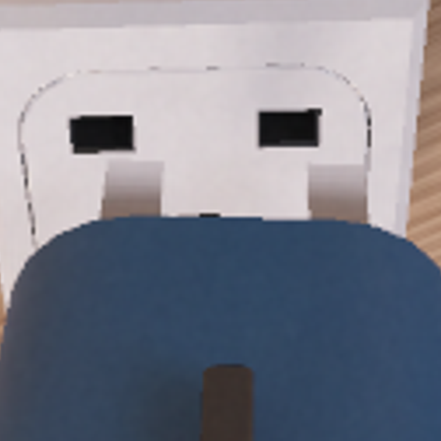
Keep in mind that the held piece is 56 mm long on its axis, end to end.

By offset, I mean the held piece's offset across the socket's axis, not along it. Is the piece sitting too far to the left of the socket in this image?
No
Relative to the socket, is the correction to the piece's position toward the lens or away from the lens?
Away from the lens
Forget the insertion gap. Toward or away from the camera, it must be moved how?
Away from the camera
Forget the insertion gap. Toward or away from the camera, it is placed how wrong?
Too much toward the camera
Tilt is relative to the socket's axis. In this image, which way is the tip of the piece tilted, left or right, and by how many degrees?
Right, 3 degrees
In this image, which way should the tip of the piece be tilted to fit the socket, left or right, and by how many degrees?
Left, 3 degrees
